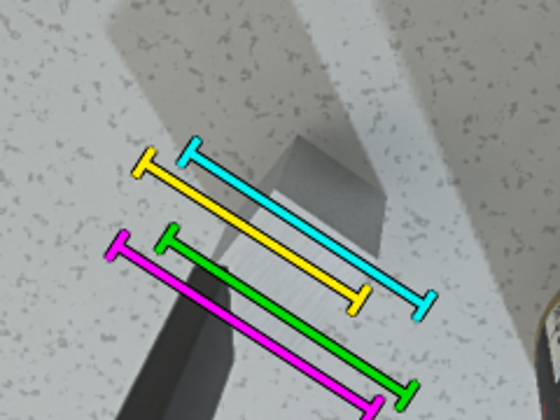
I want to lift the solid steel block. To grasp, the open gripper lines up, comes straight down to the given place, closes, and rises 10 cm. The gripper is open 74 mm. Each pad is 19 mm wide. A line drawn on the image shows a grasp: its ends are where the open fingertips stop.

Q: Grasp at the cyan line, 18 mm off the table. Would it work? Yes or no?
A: Yes
